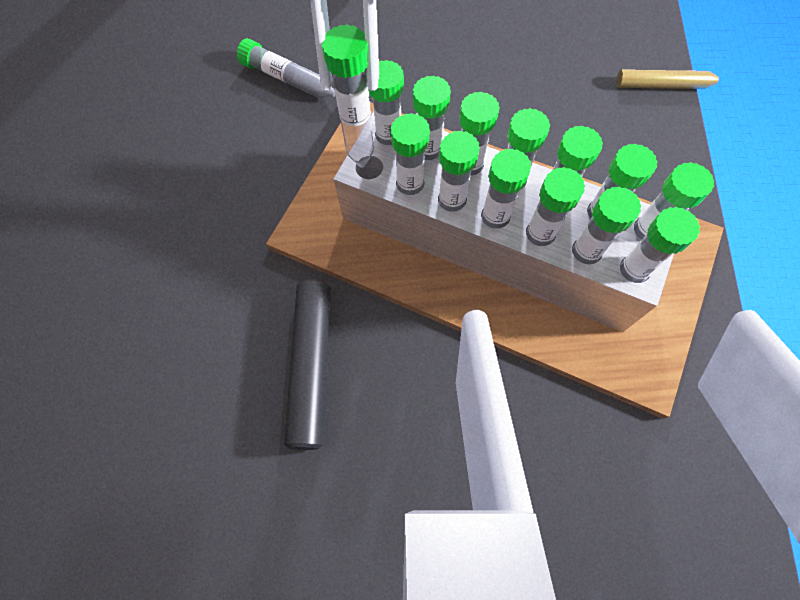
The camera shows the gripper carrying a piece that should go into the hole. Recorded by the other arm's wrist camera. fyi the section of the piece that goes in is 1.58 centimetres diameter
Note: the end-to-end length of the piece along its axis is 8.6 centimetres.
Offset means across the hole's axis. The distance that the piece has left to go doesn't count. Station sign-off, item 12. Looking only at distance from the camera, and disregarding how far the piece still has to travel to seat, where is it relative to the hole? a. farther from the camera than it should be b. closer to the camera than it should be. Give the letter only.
b
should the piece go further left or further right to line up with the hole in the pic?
further right
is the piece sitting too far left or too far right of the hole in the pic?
too far left
